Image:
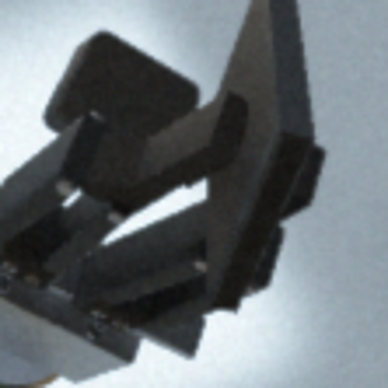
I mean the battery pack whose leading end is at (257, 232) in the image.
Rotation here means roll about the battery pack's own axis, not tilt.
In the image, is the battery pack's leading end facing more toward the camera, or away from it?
Toward

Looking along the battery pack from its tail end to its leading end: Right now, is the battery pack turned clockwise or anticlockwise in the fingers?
Clockwise

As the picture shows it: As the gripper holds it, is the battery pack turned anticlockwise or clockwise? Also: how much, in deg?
Anticlockwise, 18.7 deg

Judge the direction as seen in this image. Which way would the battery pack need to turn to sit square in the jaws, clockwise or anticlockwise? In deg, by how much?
Clockwise, 18.7 deg
